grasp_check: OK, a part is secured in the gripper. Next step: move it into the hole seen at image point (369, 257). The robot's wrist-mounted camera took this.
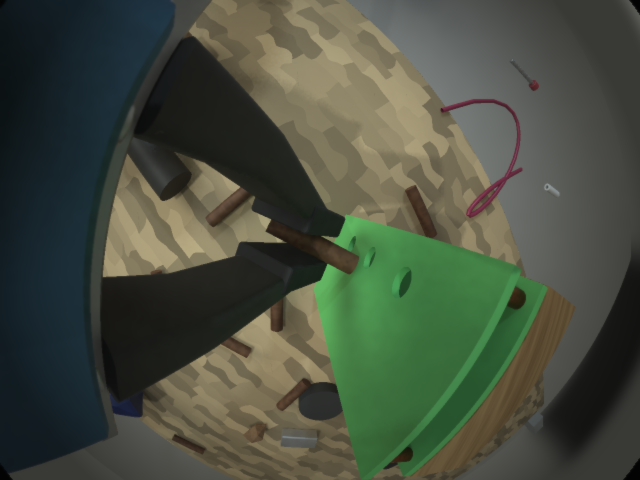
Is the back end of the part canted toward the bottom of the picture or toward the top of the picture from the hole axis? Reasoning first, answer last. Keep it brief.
Leading end at [353, 265]
30 mm back along its center line: [299, 237]
If it were straight, that would be at [296, 242]
The difference has a component of 6.3 px toward the top of the picture
At about 2.1 px/mm, that's 6.3 / 2.1 = 3.0 mm
Its back end leans asin(3.0 / 30) = 6° that way, so its leading end points toward the bottom of the picture
Answer: up
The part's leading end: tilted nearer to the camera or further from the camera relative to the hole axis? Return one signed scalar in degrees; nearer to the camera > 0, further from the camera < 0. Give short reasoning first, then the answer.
If it were straight, the part would be seen about 72° from end-on
It's seen about 71° from end-on
Its back end leans 72 - 71 = 1° nearer to the camera, so its leading end points further from the camera
Answer: -1
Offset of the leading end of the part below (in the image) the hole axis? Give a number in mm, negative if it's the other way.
6.0
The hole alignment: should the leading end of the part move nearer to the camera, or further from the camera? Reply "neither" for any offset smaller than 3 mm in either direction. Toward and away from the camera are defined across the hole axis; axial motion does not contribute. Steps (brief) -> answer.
Leading end at [353, 265], hole at [369, 257]
Gap along the axis ≈ 2.0 mm
Pushed straight in, it lands at [356, 266]
Its miss has a component of 8.7 px further from the camera
Scale that way ≈ 0.72 px/mm
Offset = 8.7 / 0.72 = 12.1 mm
Answer: nearer
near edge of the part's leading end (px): [356, 266]
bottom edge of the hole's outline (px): [365, 268]
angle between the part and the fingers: 63°
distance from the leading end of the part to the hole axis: 13.4 mm
